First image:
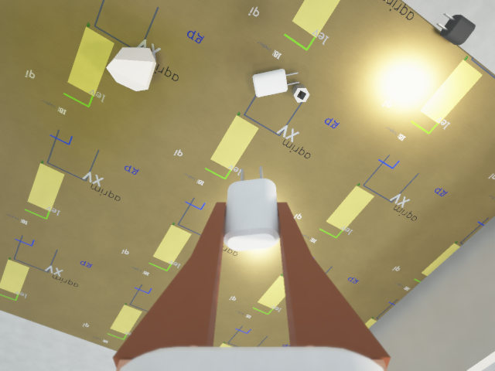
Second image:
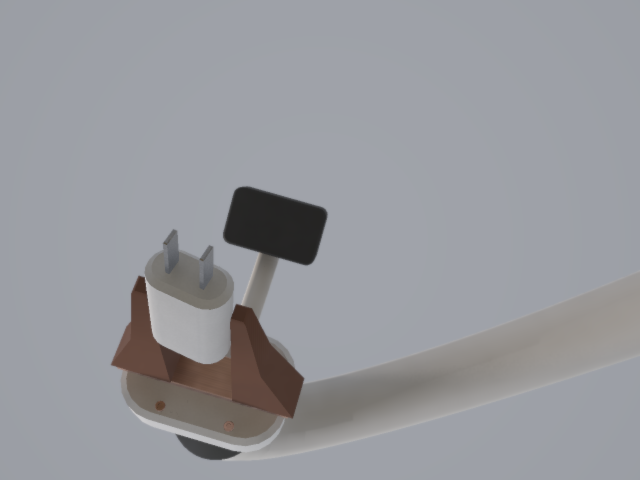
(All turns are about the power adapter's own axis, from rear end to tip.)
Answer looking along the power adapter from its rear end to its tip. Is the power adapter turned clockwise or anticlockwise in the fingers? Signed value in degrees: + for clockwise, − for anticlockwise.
-10
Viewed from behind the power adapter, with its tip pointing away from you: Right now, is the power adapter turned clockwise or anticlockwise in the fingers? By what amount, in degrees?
10° anticlockwise
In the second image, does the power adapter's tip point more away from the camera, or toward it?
Toward
